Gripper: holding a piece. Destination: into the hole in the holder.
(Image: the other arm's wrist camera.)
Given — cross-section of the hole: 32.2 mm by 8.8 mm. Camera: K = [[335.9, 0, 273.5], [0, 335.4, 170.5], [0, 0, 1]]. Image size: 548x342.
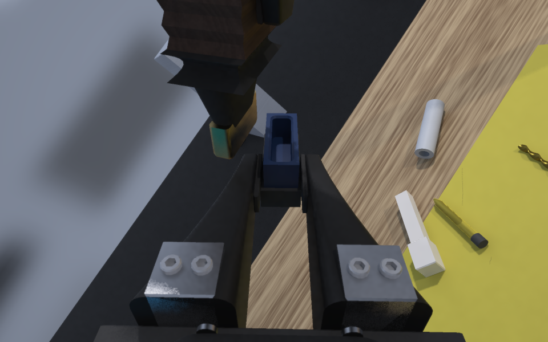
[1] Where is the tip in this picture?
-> [237, 136]
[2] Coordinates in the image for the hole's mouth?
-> [281, 136]
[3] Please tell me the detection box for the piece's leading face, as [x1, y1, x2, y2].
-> [213, 117, 257, 159]
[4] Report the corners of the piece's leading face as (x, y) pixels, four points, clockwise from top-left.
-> [241, 117], [257, 120], [232, 159], [213, 156]
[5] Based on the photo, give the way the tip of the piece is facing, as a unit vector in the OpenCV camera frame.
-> [0.01, 0.74, 0.67]
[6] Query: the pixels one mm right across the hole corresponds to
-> 2.3
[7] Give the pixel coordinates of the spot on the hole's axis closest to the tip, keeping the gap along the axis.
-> [281, 135]
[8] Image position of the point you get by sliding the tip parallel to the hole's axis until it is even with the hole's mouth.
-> [237, 138]
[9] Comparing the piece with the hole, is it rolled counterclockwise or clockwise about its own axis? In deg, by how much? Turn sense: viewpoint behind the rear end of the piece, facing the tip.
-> 17° clockwise
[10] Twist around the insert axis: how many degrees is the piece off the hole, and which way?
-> 17°, clockwise
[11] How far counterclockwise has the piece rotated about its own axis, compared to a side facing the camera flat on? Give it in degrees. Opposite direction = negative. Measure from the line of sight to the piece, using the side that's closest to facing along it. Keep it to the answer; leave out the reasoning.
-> -26
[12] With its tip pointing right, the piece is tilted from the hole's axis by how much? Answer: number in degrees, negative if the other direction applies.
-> 0
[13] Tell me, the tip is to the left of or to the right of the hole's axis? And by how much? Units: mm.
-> 19.5 mm left
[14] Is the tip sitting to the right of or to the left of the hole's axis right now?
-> Left
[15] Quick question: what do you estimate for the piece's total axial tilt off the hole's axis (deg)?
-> 0
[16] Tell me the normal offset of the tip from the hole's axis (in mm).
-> 19.5
